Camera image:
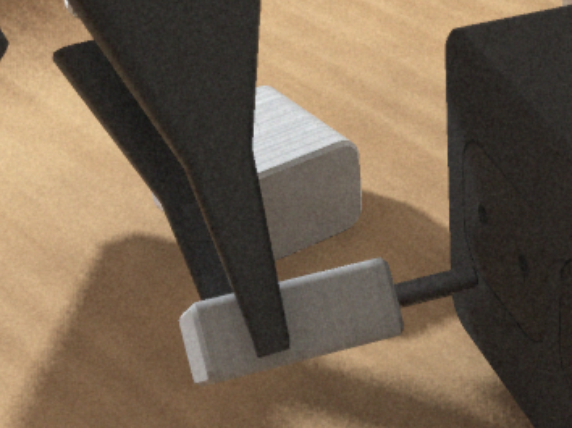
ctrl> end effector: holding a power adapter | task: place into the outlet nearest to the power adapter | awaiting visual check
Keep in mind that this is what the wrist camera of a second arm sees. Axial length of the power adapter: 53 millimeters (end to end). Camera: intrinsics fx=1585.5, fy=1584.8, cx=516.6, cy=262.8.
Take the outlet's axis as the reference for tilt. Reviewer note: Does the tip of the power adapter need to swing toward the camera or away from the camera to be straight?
The tip needs to swing 3.9° away from the camera.

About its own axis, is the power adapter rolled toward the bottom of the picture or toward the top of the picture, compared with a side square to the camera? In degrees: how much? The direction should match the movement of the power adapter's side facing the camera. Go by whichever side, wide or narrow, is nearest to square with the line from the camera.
up, 1.3°

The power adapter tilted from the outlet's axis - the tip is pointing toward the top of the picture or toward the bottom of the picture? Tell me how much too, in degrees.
down, 0.5°

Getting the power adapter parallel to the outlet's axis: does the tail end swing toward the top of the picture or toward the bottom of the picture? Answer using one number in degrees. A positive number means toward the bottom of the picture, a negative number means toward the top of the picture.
0.5

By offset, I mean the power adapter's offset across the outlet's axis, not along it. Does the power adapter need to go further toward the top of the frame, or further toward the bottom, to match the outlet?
Further toward the top

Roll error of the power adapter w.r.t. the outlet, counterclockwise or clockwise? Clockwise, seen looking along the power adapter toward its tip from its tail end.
counterclockwise

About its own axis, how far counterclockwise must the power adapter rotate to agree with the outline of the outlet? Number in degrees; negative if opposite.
-39.2

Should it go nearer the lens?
Yes

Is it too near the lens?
No
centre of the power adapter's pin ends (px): (463, 279)
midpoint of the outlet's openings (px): (503, 240)
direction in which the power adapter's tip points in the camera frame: [0.93, -0.23, 0.28]
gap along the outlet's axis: 8.5 mm
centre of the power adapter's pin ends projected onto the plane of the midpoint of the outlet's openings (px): (503, 269)
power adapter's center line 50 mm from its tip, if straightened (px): (210, 346)
